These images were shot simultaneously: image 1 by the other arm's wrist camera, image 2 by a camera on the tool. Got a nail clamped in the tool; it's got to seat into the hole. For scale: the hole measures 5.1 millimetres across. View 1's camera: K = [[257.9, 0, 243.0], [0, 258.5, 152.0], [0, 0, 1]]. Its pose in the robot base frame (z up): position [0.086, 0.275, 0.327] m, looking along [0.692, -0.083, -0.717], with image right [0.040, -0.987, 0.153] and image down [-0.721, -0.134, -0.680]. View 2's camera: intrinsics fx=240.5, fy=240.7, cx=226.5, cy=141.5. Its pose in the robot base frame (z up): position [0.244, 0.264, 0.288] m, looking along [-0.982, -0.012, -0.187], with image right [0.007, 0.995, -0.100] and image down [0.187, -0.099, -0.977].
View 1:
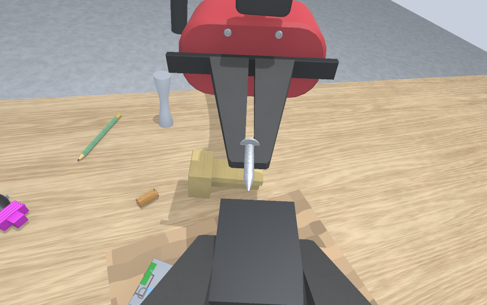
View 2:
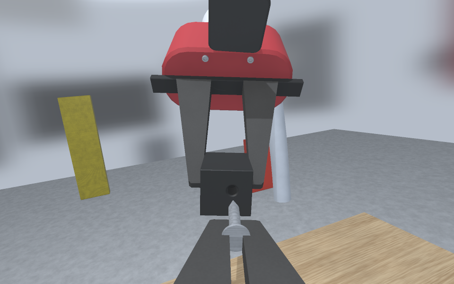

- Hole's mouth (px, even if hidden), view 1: [247, 215]
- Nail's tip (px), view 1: [248, 191]
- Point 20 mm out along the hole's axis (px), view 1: [248, 174]
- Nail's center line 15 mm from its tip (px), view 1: [249, 163]
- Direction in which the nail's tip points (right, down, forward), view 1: [-0.03, 0.70, -0.72]
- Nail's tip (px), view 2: [233, 201]
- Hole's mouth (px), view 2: [232, 190]
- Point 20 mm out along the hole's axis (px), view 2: [233, 211]
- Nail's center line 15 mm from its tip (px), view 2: [234, 219]
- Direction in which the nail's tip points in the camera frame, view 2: [-0.01, -0.22, 0.98]
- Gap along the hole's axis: 11.0 mm
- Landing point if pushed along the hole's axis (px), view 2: [232, 190]
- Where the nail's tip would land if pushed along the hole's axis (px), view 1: [247, 215]
